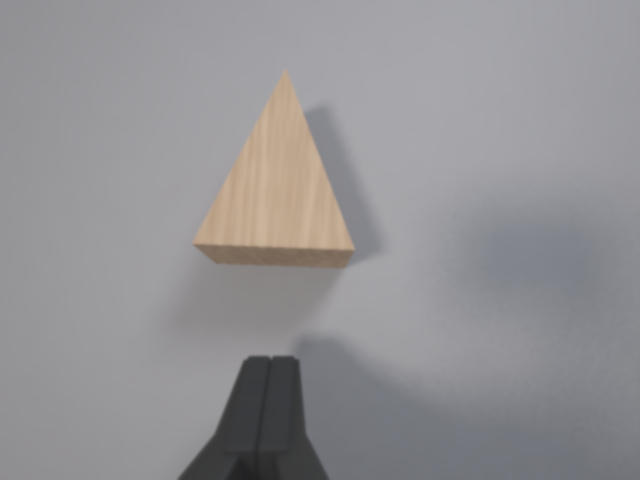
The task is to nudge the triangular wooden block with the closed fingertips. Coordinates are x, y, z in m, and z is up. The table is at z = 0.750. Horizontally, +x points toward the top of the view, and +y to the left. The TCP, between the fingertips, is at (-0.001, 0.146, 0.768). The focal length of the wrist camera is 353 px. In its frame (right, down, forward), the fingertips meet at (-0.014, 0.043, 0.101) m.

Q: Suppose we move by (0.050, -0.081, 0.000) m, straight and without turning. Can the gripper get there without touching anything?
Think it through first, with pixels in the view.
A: Path of the gripper's tip: (272, 391) to (524, 228)
Height above the table: 0.018 m to 0.018 m
Nothing is in the way.
Answer: Yes.

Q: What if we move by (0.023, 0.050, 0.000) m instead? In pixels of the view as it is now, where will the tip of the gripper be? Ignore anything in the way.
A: (108, 309)
